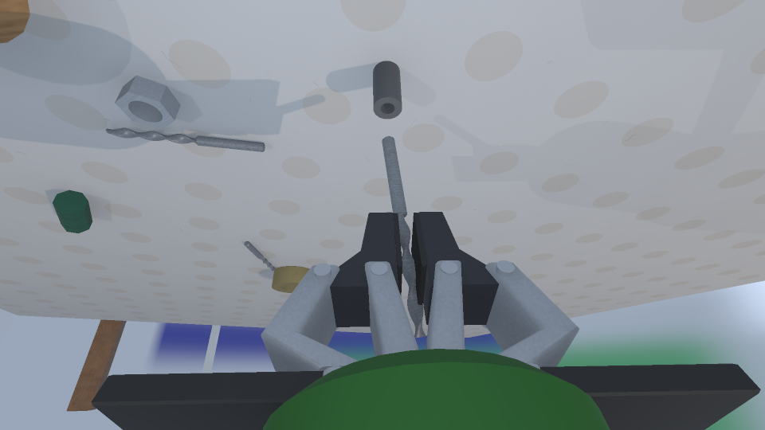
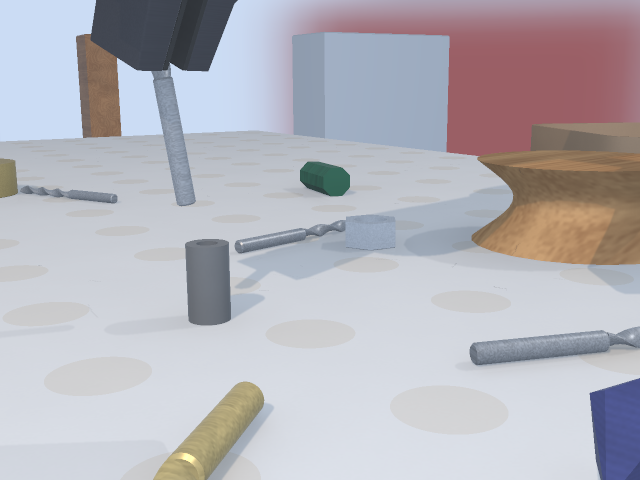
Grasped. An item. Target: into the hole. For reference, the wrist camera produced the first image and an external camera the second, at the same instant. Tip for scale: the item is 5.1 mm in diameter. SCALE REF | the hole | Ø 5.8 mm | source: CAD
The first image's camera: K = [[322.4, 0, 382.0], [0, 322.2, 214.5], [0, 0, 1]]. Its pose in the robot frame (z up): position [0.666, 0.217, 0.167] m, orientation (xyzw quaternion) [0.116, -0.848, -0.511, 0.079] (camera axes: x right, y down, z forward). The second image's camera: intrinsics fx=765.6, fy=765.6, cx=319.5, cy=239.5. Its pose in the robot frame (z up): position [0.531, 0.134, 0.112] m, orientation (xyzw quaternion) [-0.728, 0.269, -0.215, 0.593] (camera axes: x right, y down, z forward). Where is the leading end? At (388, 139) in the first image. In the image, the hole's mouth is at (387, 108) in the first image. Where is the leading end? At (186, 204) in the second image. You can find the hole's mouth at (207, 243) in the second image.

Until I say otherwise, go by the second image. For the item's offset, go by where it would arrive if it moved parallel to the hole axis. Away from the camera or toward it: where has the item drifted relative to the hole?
Away from it

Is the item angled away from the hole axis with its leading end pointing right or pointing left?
Right

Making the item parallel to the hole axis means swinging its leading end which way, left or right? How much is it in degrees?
Left, 8 degrees
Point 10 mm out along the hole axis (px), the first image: (388, 127)
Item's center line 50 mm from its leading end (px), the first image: (407, 259)
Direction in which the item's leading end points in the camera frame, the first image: [-0.13, -0.92, 0.38]
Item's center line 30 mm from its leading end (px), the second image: (165, 92)
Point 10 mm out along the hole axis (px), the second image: (205, 206)
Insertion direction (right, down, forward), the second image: [0.01, 0.98, 0.20]
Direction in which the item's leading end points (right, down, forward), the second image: [0.14, 0.96, 0.25]
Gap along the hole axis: 10 mm
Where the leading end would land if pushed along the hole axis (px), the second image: (188, 240)
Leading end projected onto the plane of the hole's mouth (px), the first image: (387, 120)
